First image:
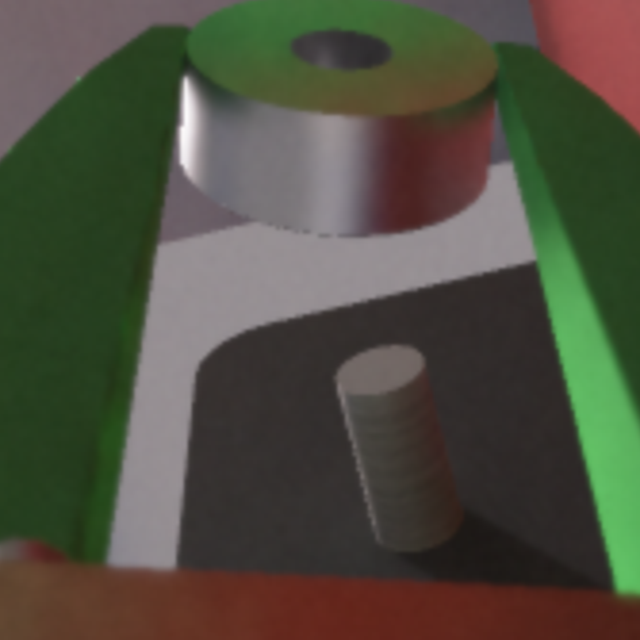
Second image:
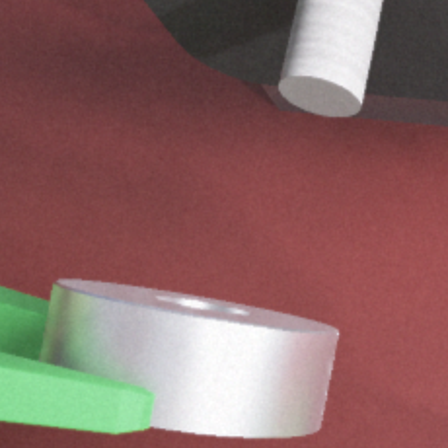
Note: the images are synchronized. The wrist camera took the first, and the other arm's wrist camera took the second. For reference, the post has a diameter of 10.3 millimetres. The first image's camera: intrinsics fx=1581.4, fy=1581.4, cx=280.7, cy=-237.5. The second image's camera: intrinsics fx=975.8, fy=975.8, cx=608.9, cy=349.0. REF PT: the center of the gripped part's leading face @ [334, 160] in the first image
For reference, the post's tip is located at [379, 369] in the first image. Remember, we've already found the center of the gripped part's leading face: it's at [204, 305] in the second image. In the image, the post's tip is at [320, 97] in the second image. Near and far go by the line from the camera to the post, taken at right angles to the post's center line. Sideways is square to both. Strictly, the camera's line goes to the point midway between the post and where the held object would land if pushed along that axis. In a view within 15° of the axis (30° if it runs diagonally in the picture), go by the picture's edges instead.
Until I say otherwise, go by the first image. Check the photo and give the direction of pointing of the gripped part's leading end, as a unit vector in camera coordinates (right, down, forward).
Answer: [-0.05, 0.98, 0.21]
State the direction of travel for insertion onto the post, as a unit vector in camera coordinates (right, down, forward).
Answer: [0.24, 0.96, 0.11]
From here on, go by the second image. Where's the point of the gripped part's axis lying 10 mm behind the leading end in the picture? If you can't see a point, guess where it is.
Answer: [189, 385]
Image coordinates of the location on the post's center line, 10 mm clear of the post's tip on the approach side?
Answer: [304, 168]
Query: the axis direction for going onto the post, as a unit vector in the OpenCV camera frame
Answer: [0.12, -0.96, 0.26]
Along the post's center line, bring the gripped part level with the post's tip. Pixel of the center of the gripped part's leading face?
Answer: [253, 95]
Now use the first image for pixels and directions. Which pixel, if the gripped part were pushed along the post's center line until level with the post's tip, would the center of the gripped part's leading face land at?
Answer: [397, 409]
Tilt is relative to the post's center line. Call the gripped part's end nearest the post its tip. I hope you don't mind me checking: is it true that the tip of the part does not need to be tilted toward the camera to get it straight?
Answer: No
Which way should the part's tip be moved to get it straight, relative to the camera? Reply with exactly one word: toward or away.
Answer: toward
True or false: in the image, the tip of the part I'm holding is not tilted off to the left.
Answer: False
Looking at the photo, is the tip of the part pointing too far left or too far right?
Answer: It's pointing too far left.
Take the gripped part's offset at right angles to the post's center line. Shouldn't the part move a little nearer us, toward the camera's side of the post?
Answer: No
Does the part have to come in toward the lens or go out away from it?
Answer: out
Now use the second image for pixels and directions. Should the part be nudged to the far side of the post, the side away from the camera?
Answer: No
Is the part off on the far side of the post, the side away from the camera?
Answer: Yes
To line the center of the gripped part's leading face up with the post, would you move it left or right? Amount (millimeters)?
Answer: 7.9 mm right
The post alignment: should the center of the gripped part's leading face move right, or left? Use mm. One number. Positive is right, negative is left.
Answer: 7.9
